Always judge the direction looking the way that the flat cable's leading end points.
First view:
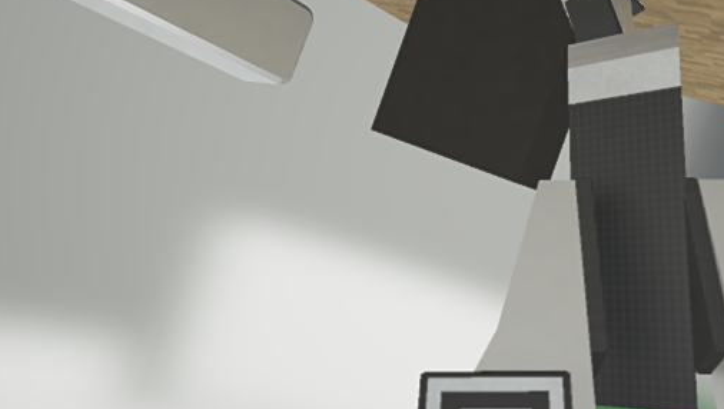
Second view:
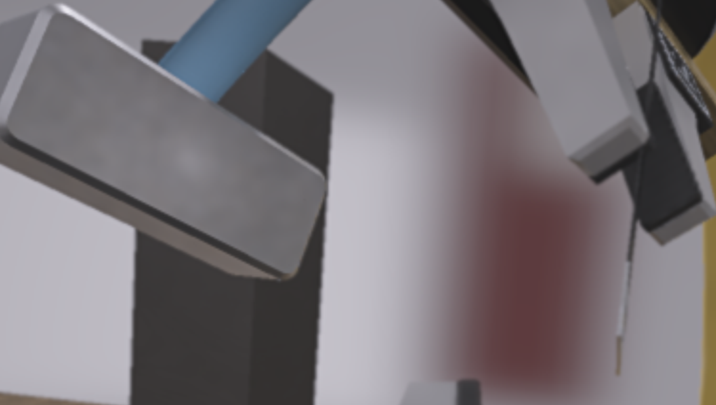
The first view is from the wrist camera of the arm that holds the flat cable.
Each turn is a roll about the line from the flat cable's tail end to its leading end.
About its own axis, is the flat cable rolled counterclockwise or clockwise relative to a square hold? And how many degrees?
counterclockwise, 30 degrees
